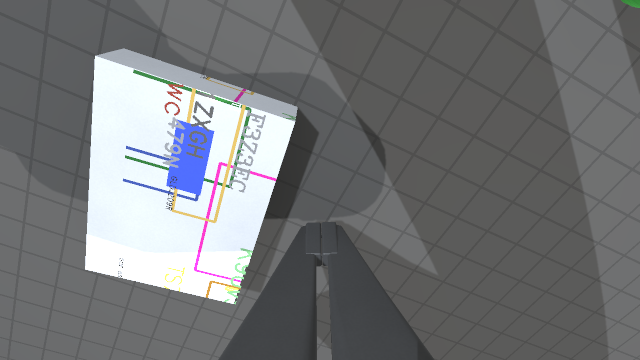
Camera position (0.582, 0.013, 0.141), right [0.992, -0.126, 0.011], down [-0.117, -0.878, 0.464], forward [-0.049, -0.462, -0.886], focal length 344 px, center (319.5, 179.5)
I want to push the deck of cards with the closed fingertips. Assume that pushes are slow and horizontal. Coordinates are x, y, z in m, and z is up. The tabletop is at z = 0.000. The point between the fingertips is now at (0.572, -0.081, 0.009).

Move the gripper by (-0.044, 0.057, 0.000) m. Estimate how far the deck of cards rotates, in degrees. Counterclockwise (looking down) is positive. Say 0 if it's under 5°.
41

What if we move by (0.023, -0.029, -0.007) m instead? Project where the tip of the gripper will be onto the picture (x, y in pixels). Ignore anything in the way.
(371, 261)

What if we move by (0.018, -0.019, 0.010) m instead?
(364, 268)

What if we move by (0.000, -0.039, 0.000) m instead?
(330, 289)

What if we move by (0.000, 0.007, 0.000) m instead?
(319, 214)
